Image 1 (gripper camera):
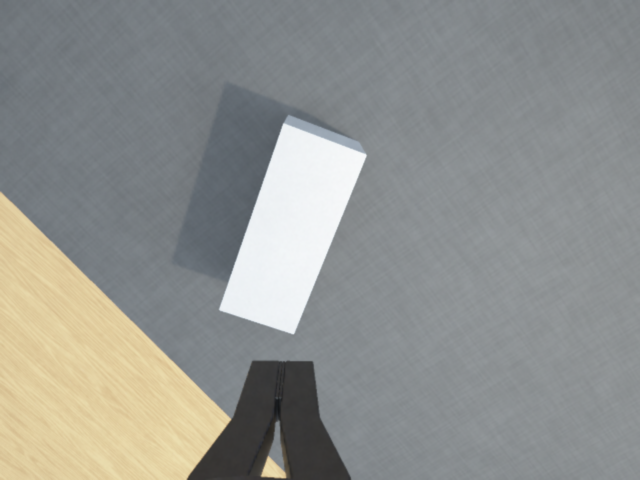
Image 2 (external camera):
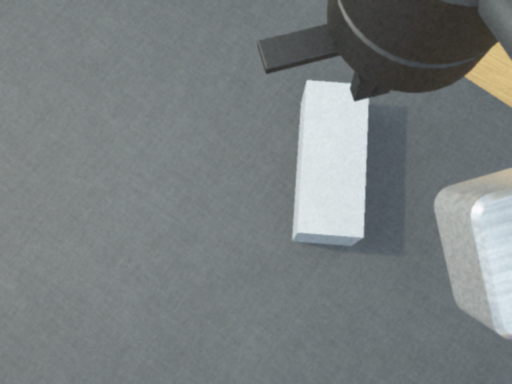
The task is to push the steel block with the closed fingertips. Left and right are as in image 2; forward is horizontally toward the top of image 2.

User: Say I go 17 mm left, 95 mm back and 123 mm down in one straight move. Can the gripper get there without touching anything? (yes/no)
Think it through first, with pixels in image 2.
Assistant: Path of the gripper's tip: [369, 90] to [317, 274]
Height above the table: 218 mm to 95 mm
Nothing is in the way.
Answer: yes
